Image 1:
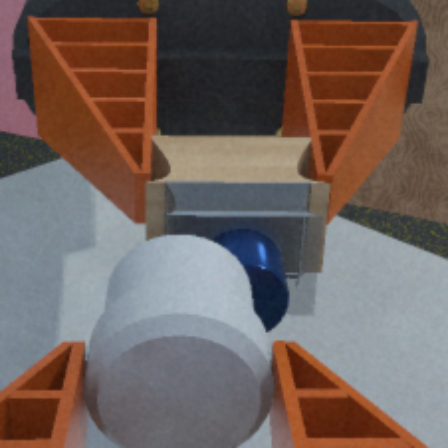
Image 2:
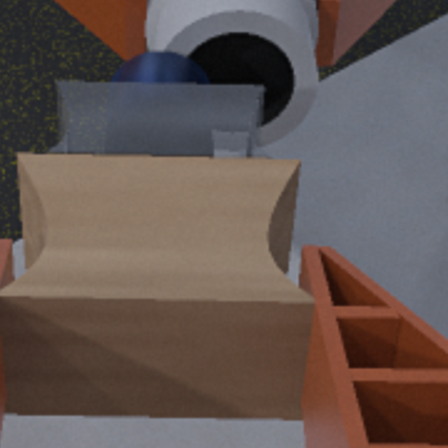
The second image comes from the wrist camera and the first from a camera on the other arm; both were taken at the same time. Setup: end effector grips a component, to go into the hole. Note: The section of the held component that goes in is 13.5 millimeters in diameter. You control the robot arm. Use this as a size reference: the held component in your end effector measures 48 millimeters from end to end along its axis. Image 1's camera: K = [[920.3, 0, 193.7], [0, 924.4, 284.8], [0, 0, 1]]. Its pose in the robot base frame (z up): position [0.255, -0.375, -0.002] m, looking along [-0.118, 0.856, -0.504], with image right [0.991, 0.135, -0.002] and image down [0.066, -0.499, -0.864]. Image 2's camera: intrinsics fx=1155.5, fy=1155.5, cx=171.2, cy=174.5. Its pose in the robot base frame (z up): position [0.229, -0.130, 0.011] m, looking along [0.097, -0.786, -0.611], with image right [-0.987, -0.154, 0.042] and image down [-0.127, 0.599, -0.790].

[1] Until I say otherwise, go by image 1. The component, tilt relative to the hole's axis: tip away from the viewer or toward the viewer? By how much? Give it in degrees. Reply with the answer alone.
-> Toward, 3°
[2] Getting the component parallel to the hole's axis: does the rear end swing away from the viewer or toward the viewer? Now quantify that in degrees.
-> Toward, 3°
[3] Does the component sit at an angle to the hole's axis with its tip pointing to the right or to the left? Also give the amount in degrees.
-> 0°
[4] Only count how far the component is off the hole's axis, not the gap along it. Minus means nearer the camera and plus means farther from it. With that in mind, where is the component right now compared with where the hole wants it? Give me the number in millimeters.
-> +1.9 mm
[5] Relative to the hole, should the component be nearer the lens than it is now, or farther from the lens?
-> Nearer
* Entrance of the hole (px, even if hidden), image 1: x=179, y=297
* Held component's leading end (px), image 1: x=245, y=302
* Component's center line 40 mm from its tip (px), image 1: x=231, y=194
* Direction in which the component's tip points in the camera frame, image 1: [0.02, 0.49, -0.87]
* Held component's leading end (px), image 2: x=160, y=91
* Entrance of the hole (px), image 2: x=236, y=83
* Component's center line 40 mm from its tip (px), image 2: x=156, y=306
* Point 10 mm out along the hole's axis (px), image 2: x=239, y=124
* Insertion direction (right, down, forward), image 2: [0.00, -0.58, 0.82]
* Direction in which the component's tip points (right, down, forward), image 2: [0.00, -0.62, 0.78]
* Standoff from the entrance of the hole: 0.5 mm
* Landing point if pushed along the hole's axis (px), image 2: x=160, y=89
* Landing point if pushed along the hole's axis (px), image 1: x=245, y=304
